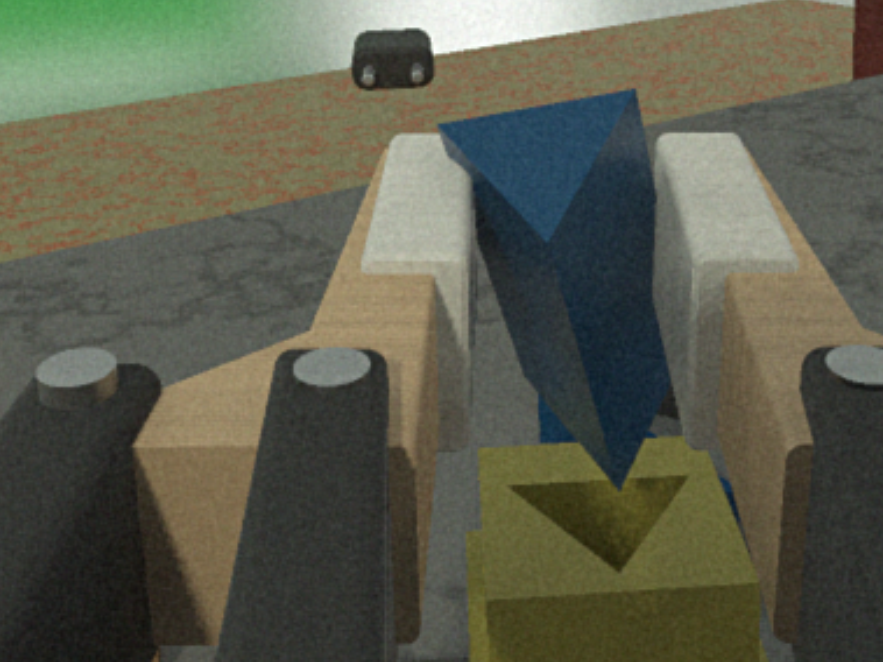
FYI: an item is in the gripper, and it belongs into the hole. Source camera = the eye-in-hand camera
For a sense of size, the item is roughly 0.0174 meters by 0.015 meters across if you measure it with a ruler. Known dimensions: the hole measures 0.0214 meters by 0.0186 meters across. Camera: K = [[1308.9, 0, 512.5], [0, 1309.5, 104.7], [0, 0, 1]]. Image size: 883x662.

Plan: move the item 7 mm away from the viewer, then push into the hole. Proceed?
No. Tilt the item's tail end 8 degrees to the right and 31 degrees away from the viewer, pivoting on its lower end. Twist it 4 degrees anticlockwise, as seen from its tail end. Then make that move, and slide it straight in.
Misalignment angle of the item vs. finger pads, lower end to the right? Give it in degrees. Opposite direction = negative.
11
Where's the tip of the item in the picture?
[609, 404]
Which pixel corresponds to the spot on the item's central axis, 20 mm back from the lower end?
[577, 287]
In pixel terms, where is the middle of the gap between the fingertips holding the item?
[564, 216]
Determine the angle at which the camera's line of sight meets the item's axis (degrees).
33
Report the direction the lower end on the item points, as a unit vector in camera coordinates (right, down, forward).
[0.20, 0.70, 0.69]
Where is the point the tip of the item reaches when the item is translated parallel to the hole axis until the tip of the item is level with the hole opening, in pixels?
[612, 541]
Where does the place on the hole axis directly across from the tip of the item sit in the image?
[602, 376]
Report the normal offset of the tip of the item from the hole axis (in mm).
7
